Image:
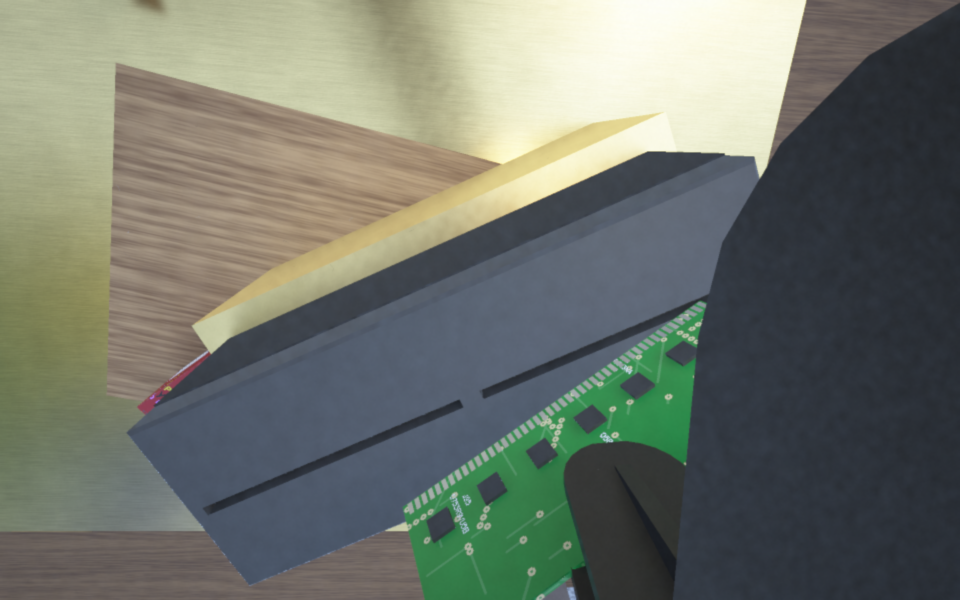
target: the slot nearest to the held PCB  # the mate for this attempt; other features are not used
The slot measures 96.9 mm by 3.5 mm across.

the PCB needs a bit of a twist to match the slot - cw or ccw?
cw
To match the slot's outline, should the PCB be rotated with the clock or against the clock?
with
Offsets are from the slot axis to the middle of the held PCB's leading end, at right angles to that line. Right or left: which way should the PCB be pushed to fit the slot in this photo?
It should be pushed to the right.
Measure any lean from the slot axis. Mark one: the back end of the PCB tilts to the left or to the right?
right
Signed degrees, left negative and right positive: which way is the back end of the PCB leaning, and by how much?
+14°
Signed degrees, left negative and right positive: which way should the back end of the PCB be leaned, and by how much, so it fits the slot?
-14°
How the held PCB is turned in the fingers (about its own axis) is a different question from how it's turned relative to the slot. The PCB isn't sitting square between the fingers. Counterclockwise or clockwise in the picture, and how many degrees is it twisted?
Counterclockwise, 26°
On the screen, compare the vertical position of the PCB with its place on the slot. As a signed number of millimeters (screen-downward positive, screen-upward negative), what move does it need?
-4.5 mm
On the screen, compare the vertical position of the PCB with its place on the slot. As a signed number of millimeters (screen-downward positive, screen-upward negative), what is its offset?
+4.5 mm
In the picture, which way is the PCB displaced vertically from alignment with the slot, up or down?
Down
